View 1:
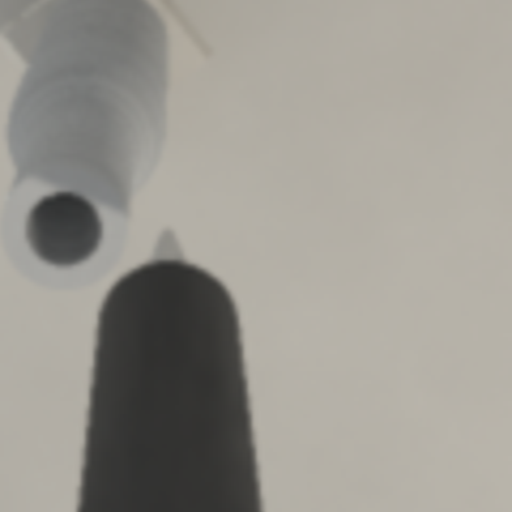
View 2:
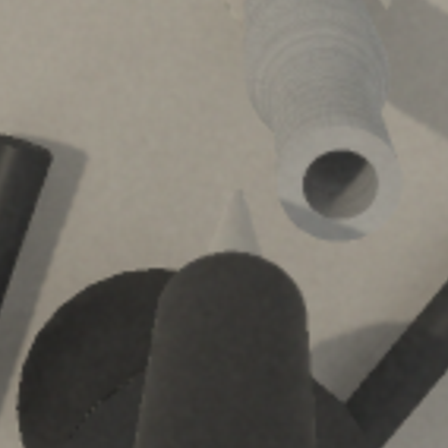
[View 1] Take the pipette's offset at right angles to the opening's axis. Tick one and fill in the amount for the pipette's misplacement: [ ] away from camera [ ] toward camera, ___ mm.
Toward camera, 2.0 mm

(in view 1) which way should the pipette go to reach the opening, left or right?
left

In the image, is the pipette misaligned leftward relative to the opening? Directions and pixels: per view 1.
No

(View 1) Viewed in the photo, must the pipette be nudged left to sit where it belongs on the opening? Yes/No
Yes
